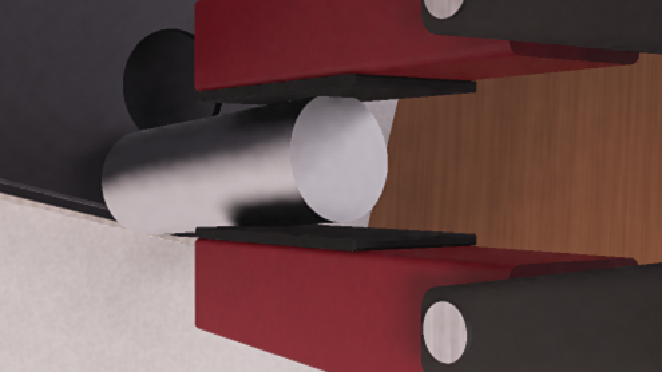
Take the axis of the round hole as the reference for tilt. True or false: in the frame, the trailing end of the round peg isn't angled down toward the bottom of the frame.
True
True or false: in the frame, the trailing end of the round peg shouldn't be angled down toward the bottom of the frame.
False
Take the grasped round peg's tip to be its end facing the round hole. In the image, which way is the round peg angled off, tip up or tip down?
Tip down
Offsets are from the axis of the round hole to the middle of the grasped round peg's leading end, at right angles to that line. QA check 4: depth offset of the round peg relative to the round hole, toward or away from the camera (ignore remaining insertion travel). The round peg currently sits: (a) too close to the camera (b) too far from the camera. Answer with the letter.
a
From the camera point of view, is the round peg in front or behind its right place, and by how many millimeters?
In front, 6.7 mm
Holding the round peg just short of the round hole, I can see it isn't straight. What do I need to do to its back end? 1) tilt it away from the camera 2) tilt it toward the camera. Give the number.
2
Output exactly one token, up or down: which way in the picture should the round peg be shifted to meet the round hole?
up
